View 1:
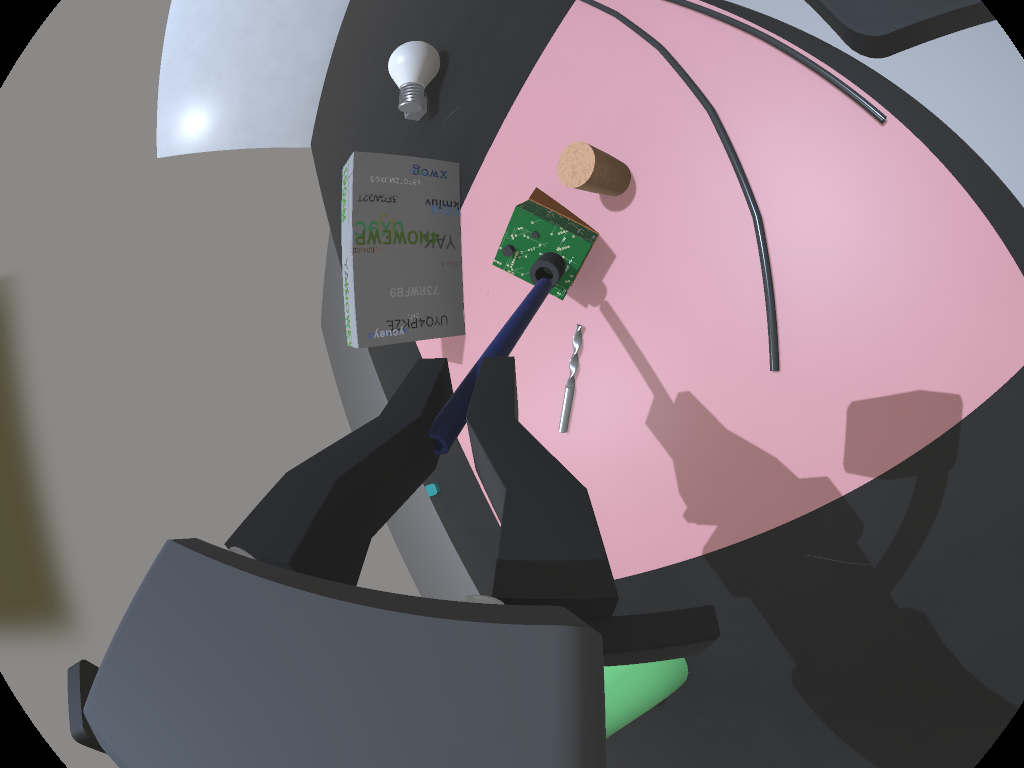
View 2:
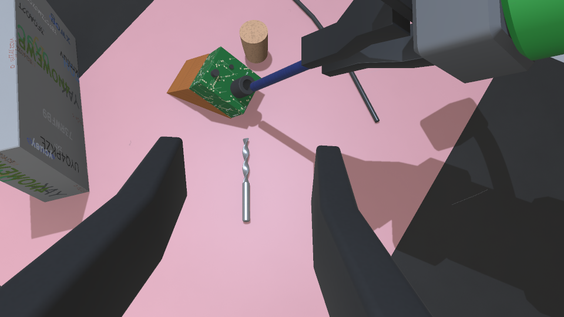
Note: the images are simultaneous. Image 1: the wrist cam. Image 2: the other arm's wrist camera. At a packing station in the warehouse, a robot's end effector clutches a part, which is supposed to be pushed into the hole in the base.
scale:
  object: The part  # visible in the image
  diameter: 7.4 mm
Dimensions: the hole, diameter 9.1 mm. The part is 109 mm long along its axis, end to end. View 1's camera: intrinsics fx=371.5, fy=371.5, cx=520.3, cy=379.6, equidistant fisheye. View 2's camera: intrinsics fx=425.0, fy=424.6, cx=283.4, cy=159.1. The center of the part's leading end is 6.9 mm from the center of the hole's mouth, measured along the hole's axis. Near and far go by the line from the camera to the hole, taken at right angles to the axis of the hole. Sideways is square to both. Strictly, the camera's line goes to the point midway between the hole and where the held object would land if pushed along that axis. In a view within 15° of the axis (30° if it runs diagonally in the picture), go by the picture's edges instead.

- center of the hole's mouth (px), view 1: (544, 275)
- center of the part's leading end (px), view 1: (544, 285)
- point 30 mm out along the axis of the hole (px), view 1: (526, 298)
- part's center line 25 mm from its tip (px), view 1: (530, 305)
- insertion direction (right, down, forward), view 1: [0.30, -0.56, 0.77]
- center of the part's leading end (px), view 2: (254, 86)
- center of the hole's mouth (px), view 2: (247, 84)
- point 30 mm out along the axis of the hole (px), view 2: (266, 76)
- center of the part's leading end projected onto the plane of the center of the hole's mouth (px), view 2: (250, 88)
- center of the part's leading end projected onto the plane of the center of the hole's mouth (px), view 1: (548, 280)

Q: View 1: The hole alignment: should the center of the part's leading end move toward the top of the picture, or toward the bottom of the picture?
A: up

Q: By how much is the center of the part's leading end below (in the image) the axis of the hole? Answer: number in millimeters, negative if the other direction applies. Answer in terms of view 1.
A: 2

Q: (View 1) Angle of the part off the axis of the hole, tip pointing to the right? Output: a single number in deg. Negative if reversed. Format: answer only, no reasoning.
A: 0

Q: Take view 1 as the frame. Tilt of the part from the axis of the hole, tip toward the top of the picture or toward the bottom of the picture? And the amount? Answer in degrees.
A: 0 degrees

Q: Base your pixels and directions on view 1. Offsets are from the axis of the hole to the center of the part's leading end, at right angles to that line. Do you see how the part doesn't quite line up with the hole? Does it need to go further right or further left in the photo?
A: It needs to go further left.

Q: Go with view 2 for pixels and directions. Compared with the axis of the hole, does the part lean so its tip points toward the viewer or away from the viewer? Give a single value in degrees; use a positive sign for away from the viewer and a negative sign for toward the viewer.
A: 0

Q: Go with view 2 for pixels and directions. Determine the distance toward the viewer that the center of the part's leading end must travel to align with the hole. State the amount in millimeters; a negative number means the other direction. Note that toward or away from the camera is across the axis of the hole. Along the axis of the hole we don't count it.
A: 0

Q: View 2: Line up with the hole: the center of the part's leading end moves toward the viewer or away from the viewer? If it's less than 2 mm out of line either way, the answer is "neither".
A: neither
